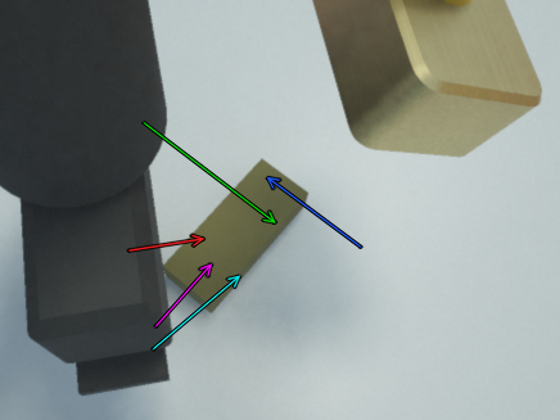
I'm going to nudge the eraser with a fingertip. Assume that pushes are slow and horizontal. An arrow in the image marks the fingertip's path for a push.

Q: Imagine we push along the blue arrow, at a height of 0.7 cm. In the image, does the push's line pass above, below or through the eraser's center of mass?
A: Above it

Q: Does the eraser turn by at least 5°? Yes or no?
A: Yes
